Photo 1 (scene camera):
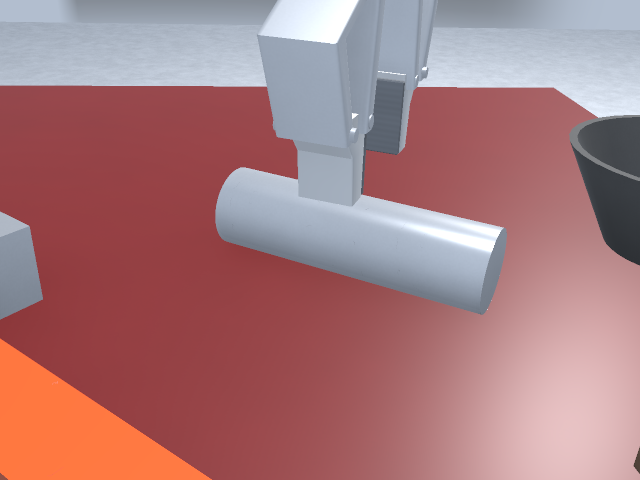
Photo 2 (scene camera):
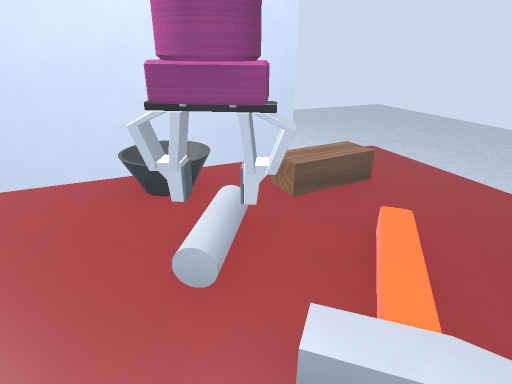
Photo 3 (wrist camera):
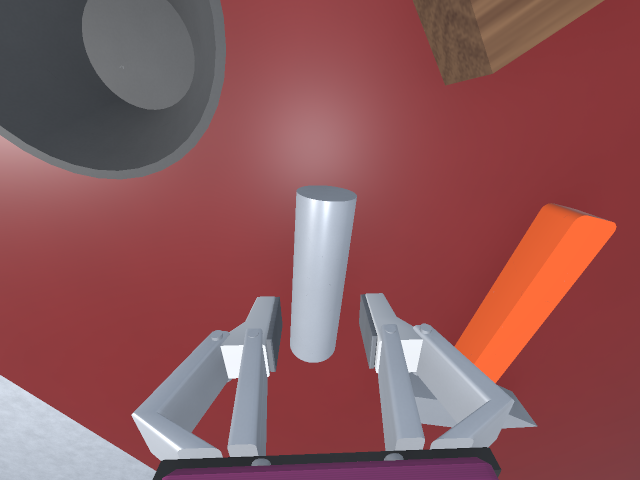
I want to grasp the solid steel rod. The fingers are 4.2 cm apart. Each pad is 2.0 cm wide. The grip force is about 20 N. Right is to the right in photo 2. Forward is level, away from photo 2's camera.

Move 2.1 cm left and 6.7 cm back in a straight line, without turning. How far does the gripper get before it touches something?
All the way
